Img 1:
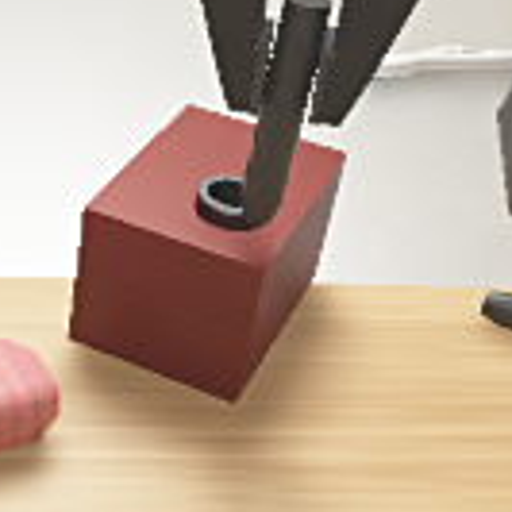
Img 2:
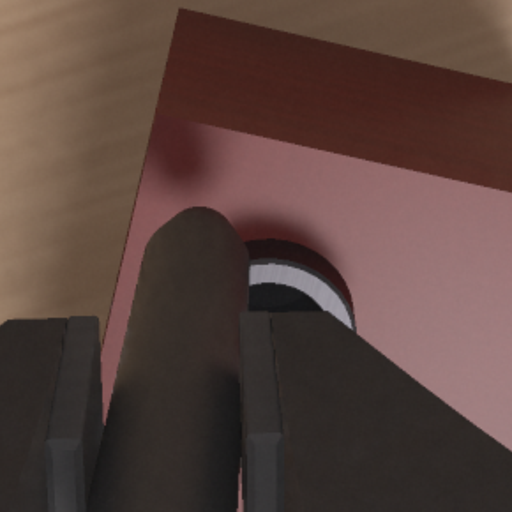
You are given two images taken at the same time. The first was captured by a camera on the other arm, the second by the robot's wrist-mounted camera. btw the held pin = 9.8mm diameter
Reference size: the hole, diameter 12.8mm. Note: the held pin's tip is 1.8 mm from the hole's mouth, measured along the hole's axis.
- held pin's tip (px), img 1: (256, 218)
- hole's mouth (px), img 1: (233, 193)
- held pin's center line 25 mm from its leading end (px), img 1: (279, 120)
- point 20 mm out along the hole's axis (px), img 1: (248, 118)
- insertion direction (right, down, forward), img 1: [-0.10, 0.80, 0.59]
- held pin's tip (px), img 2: (200, 238)
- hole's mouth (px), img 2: (268, 341)
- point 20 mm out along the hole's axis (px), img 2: (270, 457)
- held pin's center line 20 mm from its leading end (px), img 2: (185, 340)
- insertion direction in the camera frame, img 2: [0.01, -0.28, 0.96]
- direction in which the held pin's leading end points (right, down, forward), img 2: [0.02, -0.28, 0.96]
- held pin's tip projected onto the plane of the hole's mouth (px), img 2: (200, 230)
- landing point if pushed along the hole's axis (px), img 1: (255, 224)

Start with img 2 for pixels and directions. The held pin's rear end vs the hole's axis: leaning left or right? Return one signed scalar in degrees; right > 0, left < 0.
-1

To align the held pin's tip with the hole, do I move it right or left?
right

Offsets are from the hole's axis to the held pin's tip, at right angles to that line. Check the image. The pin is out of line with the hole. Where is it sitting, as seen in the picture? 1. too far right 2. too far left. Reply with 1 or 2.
2

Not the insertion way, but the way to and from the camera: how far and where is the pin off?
11.7 mm too close to the camera

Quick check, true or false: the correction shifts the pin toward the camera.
False
